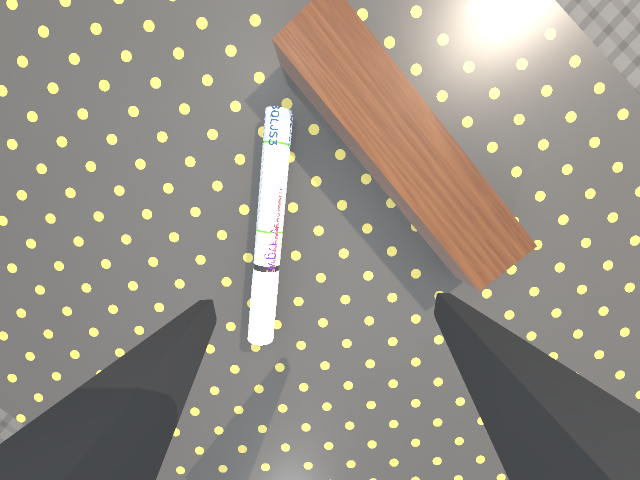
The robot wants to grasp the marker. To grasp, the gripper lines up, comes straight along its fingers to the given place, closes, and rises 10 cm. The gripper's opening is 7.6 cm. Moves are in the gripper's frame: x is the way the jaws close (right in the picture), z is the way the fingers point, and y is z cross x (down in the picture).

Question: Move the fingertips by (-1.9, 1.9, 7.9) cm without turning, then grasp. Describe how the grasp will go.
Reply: It's held firmly, and lifts cleanly.

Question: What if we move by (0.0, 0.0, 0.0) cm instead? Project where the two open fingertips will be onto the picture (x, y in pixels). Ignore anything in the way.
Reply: (213, 309) and (433, 303)

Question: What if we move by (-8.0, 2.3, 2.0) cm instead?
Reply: (59, 328) and (230, 323)

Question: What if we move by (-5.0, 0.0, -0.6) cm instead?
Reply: (57, 325) and (288, 318)

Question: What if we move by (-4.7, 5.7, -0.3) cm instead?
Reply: (122, 429) and (305, 425)

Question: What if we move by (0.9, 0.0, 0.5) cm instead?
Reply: (244, 300) and (456, 294)

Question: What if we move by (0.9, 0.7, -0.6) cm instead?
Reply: (239, 336) and (465, 330)

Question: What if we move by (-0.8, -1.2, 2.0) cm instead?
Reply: (207, 253) and (399, 248)

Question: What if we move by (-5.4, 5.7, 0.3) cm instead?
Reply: (116, 417) and (291, 413)
